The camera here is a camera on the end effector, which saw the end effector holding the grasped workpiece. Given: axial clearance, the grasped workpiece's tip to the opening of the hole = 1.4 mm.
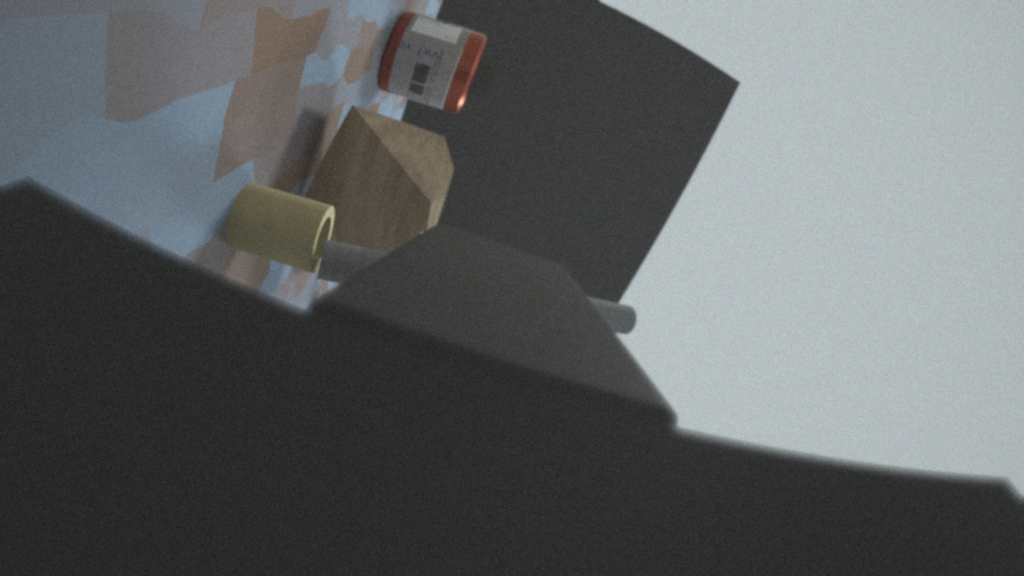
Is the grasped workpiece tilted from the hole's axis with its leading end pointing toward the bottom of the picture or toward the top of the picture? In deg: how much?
down, 4°

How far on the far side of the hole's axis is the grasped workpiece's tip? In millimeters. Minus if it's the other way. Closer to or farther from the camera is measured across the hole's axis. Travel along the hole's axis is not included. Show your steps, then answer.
Leading end at (321, 258), hole at (322, 239)
Gap along the axis ≈ 1.4 mm
Pushed straight in, it lands at (316, 257)
Its miss has a component of 1.2 px to the near side
Scale that way ≈ 0.71 px/mm
Offset = 1.2 / 0.71 = 1.7 mm
Final answer: -1.7

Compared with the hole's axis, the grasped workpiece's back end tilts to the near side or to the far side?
far side
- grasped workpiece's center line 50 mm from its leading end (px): (481, 291)
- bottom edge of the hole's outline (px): (316, 262)
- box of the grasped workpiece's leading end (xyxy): [317, 239, 325, 278]
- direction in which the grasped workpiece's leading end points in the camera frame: [-0.87, -0.19, -0.46]
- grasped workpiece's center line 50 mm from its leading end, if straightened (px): (488, 306)
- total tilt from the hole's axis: 13°
